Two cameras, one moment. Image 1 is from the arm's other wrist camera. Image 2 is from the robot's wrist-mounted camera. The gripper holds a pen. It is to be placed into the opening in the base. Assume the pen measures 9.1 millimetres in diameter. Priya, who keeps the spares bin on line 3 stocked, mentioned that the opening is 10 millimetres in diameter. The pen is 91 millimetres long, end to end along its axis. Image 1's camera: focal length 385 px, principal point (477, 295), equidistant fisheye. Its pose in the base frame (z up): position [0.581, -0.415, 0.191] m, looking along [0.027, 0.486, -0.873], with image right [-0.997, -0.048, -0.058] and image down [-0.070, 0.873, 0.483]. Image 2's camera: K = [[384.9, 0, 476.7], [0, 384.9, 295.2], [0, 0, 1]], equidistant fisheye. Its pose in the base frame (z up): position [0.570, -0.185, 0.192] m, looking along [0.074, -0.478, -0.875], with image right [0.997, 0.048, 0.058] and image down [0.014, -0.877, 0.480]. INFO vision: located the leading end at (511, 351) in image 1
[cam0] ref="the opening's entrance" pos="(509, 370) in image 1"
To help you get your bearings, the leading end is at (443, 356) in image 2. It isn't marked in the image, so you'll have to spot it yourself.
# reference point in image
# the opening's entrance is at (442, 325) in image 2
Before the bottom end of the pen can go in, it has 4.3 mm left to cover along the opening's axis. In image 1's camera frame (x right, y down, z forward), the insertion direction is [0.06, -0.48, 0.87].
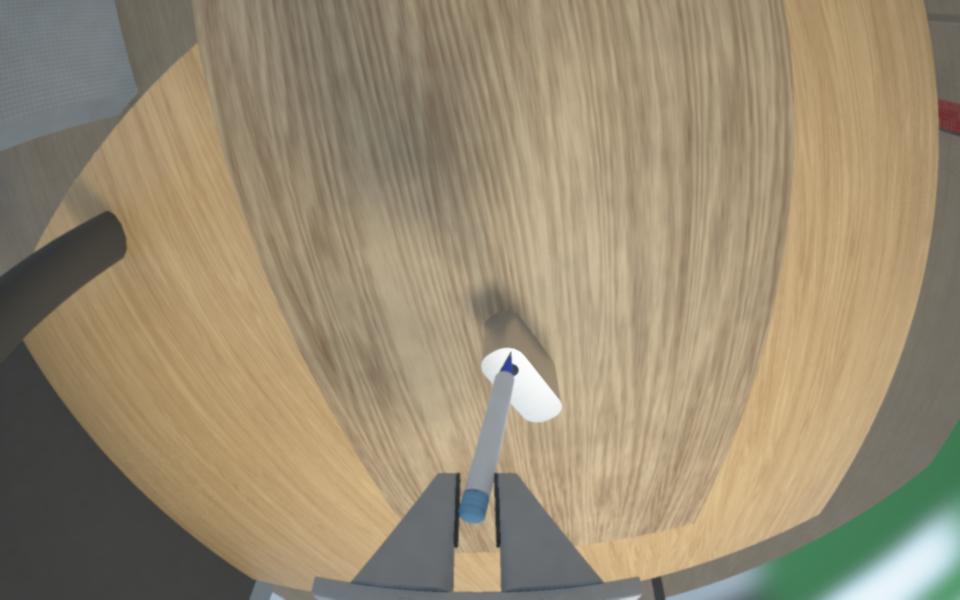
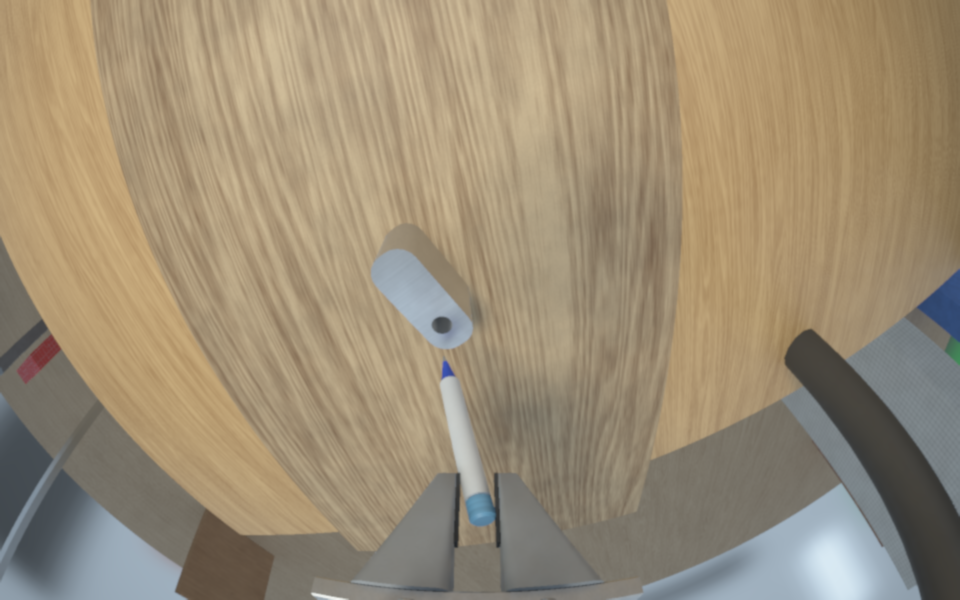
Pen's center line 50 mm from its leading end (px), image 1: (493, 427)
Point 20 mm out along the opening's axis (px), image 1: (510, 396)
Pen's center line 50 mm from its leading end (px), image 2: (461, 431)
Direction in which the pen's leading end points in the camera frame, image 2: [-0.20, -0.47, 0.86]
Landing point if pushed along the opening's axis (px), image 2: (443, 351)
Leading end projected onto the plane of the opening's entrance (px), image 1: (510, 346)

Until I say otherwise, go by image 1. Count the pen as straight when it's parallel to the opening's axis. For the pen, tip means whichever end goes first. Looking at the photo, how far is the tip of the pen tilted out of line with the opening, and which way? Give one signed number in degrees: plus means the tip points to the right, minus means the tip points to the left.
8°

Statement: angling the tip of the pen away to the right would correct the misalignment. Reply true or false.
false

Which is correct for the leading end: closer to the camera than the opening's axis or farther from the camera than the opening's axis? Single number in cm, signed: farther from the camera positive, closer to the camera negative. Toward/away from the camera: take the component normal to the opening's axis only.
-1.57
